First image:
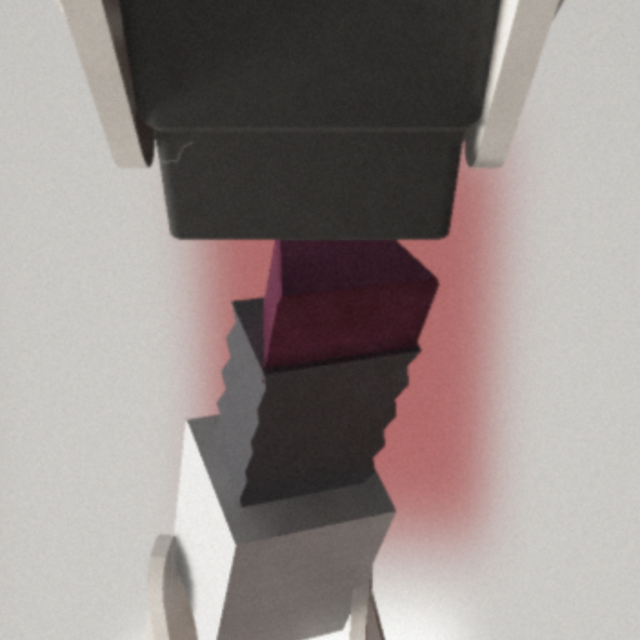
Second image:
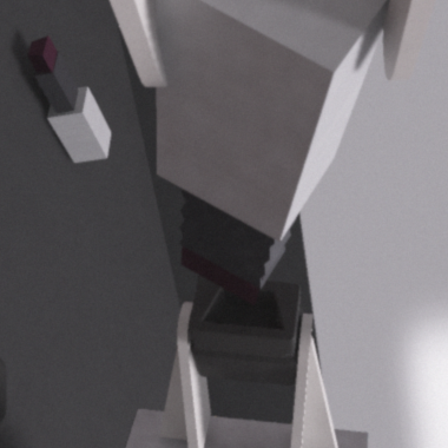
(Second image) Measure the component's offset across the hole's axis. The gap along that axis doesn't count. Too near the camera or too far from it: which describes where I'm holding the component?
Too far from it.
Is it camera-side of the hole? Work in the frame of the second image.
No.
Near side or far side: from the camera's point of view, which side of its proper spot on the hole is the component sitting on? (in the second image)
Far side
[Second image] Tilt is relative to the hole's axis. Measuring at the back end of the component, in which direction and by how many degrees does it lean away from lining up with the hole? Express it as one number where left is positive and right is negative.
-10.1°
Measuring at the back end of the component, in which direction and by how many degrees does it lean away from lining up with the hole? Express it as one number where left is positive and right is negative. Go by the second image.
-10.1°
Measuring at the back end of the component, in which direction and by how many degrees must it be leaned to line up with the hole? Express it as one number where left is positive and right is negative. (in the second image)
+10.1°
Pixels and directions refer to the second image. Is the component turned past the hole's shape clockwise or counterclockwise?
clockwise
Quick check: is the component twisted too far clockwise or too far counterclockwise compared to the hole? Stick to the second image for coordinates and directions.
clockwise
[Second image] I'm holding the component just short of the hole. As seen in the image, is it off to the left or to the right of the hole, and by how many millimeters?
To the left, 3.7 mm
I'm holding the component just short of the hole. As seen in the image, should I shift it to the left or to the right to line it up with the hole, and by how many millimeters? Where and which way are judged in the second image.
To the right, 3.7 mm
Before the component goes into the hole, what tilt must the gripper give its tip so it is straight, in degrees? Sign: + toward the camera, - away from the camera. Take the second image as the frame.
+2.3°
